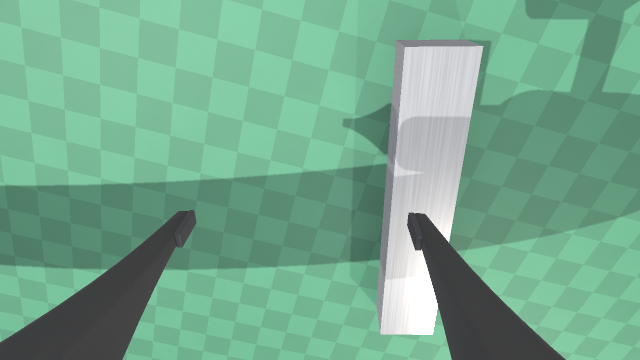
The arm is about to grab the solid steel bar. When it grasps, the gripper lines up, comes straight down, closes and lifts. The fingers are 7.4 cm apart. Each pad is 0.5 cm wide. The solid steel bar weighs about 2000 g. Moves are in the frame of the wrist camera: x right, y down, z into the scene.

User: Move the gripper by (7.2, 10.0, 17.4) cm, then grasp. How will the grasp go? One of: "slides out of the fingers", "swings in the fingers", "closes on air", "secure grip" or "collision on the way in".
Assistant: swings in the fingers

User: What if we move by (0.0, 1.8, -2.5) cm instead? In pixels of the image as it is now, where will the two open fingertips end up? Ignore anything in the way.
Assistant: (166, 286) and (428, 290)

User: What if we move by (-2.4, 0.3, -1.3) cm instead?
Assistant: (107, 228) and (340, 231)

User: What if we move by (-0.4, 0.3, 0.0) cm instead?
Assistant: (183, 223) and (394, 226)

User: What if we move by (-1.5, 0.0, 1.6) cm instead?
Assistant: (172, 212) and (360, 214)

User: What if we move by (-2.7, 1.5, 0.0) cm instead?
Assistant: (119, 259) and (330, 262)

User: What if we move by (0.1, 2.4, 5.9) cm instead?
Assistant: (235, 252) and (381, 254)

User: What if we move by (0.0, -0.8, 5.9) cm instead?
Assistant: (234, 189) and (380, 190)

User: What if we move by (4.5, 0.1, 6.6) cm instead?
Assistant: (322, 205) and (464, 206)
